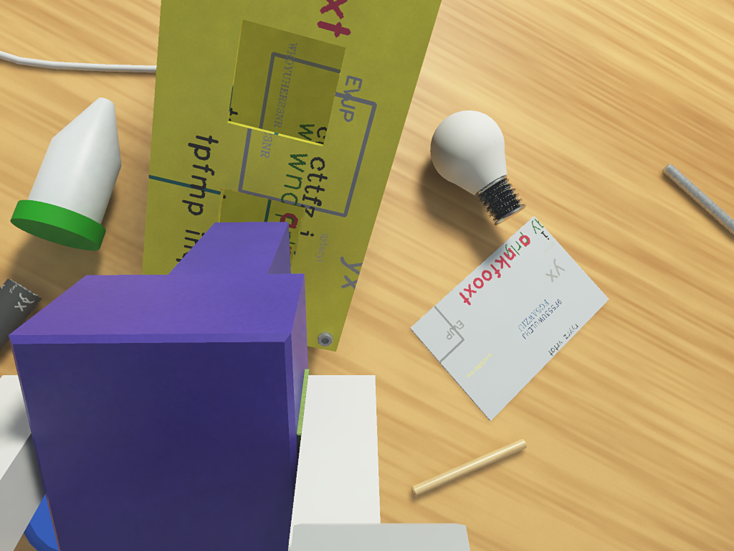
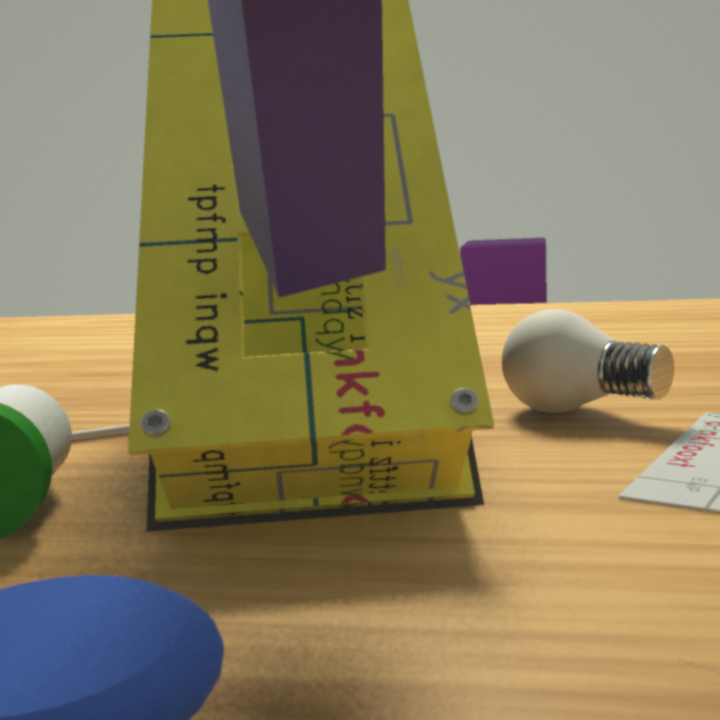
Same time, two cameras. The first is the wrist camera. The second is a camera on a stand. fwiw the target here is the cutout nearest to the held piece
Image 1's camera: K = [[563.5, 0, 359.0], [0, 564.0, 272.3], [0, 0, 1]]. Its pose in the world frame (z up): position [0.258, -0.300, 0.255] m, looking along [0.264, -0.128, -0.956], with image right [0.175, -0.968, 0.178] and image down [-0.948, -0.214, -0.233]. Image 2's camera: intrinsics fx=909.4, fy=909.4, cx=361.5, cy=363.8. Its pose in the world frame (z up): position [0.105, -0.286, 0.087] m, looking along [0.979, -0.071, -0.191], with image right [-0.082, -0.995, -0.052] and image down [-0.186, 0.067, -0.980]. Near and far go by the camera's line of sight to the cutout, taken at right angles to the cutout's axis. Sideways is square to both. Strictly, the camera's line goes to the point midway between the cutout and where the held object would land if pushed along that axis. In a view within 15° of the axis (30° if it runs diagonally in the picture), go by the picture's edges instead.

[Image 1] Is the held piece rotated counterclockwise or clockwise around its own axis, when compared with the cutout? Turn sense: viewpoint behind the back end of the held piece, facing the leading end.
counterclockwise
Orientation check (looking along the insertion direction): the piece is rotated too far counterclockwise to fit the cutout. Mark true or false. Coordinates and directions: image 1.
True
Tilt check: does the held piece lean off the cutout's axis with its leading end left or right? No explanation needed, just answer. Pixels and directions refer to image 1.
right
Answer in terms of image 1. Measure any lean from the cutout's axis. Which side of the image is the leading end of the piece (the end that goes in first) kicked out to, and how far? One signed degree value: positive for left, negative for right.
-3°
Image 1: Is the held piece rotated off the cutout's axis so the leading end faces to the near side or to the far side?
far side
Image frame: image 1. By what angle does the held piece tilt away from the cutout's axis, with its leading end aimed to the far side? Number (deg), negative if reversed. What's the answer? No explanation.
11
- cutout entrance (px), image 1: (255, 244)
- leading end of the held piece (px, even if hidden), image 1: (255, 267)
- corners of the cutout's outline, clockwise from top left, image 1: (223, 189), (303, 208), (284, 293), (210, 277)
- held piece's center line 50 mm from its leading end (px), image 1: (222, 336)
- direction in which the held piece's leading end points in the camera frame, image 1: [-0.02, -0.34, 0.94]
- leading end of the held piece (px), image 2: (310, 244)
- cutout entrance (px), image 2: (301, 288)
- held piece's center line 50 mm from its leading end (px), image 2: (290, 17)
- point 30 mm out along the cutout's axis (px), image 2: (296, 195)
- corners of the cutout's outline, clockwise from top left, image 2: (240, 234), (353, 228), (367, 347), (244, 355)
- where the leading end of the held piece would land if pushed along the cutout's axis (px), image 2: (312, 287)
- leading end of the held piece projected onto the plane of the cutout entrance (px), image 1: (262, 245)
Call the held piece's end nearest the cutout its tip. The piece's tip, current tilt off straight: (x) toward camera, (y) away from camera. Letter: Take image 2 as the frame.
x
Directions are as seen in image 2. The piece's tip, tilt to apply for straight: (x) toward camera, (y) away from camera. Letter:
y
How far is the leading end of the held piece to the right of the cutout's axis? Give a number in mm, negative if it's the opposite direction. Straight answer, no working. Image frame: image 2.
2.4
